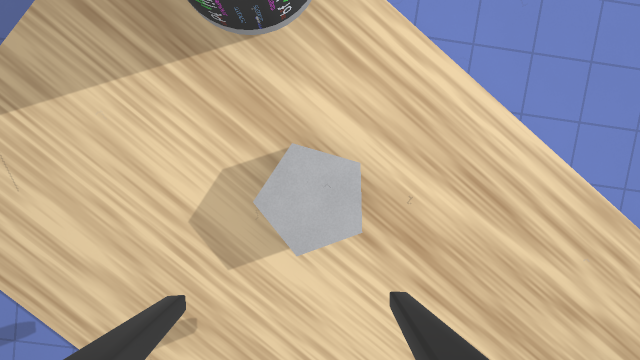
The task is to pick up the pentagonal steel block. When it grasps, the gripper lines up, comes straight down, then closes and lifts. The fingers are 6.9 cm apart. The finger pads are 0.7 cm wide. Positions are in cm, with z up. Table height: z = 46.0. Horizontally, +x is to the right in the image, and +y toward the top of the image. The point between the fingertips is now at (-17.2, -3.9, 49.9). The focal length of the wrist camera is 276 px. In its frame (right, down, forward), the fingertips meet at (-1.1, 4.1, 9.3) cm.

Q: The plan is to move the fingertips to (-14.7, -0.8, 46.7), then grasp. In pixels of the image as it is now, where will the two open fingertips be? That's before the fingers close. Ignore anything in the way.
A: (273, 198) and (427, 197)

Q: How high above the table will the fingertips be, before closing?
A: 0.7 cm

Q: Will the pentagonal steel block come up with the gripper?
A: No.

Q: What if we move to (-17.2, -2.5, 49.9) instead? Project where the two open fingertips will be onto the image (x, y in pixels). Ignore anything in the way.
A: (184, 262) and (390, 259)

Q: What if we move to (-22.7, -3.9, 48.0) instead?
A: (69, 279) and (241, 277)

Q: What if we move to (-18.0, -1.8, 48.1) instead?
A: (183, 228) and (357, 225)

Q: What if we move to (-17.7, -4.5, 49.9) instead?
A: (171, 319) and (374, 316)

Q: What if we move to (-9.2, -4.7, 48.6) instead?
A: (409, 305) and (584, 302)
